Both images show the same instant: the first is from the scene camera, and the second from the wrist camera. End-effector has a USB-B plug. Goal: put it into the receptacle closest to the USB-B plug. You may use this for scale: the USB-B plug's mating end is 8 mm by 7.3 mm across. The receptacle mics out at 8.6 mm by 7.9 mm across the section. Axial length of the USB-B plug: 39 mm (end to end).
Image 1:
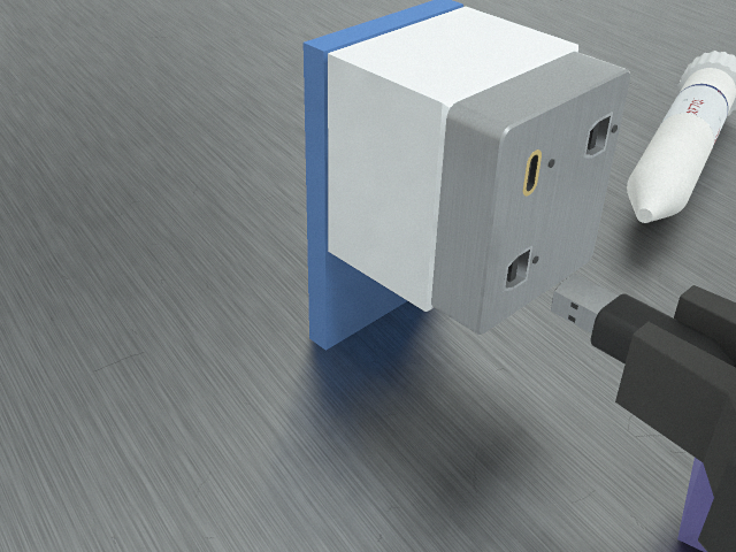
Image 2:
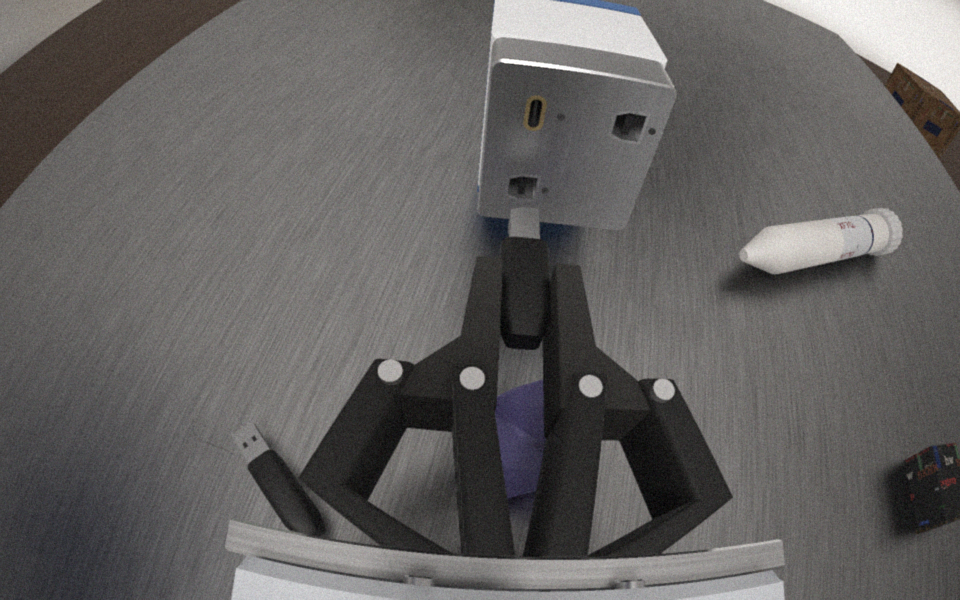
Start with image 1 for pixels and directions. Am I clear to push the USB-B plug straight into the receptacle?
Yes. It's lined up and straight, so push it straight in.
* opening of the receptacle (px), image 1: (517, 270)
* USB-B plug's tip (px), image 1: (561, 293)
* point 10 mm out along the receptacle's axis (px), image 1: (552, 289)
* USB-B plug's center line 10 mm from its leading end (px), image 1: (599, 314)
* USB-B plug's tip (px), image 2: (523, 217)
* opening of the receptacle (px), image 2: (522, 187)
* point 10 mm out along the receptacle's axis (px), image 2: (522, 211)
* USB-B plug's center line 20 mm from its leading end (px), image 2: (523, 274)
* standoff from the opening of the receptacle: 12.2 mm
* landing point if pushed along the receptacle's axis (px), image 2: (522, 187)
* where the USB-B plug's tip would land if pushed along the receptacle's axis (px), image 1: (517, 270)
